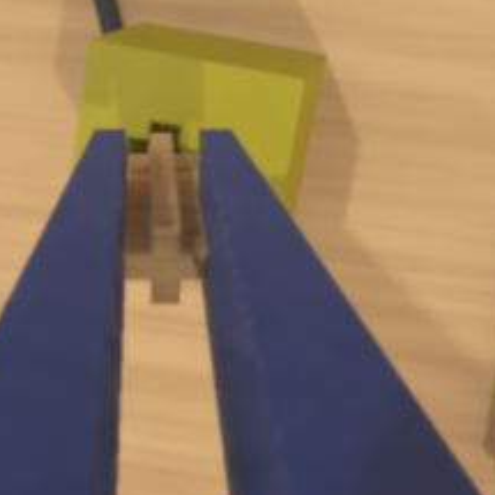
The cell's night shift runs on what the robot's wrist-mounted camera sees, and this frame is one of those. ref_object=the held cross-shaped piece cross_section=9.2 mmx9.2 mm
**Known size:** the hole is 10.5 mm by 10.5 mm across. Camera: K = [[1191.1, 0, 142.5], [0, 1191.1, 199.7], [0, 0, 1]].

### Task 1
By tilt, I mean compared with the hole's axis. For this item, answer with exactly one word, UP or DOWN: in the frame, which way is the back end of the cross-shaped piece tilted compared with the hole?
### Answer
DOWN
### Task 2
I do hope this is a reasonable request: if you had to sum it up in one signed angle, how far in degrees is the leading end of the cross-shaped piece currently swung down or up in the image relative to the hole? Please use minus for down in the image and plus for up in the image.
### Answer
+3°
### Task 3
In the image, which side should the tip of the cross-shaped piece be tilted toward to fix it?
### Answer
Right
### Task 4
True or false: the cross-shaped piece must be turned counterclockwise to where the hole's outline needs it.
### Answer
False
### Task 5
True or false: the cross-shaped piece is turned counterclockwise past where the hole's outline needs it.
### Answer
True
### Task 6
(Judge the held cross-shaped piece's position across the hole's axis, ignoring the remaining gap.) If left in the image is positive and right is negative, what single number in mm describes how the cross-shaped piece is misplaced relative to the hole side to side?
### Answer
-0.8 mm
